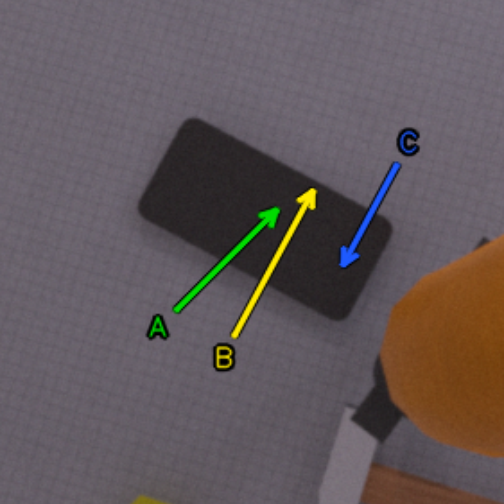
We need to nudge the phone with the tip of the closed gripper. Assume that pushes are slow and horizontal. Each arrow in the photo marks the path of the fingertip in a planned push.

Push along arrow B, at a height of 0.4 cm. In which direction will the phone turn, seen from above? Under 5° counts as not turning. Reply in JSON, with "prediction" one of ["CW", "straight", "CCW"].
{"prediction": "CCW"}
